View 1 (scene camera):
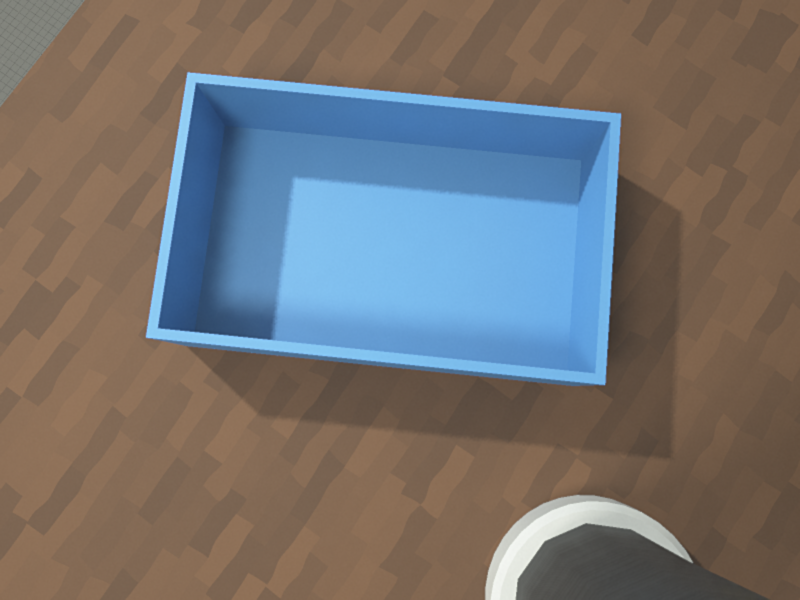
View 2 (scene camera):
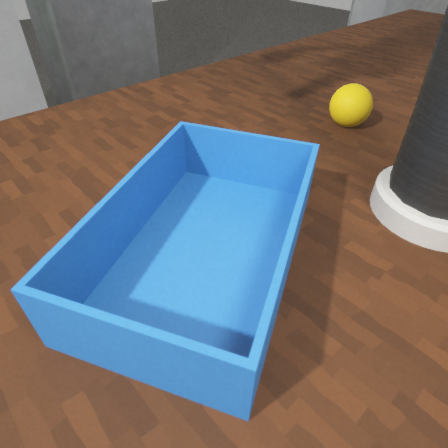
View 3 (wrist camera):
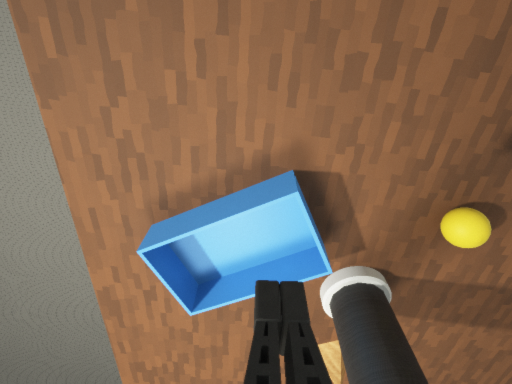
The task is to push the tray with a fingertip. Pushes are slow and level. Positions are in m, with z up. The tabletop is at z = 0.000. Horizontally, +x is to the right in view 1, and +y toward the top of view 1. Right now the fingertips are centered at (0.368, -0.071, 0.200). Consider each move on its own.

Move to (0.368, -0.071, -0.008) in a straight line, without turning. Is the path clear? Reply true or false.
false

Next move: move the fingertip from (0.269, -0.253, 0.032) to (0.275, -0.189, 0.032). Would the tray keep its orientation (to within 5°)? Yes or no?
Yes

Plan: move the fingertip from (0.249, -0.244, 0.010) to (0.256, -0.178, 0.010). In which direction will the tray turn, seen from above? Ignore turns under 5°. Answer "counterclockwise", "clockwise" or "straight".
clockwise
